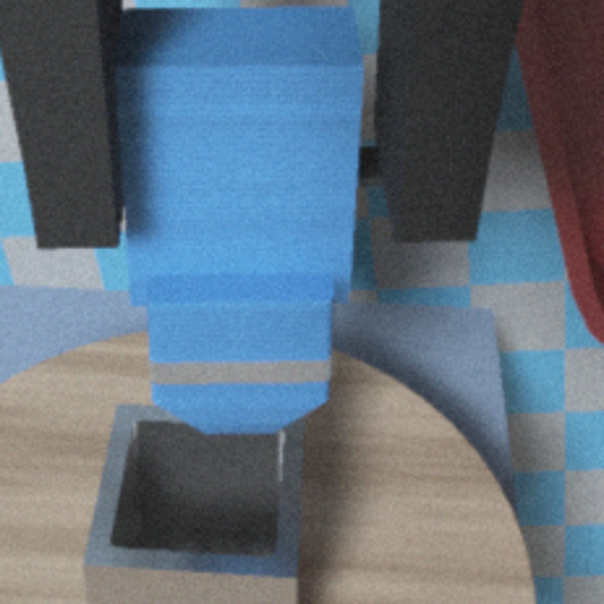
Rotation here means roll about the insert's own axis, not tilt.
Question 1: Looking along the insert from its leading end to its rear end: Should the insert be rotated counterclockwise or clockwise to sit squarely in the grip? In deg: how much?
0°
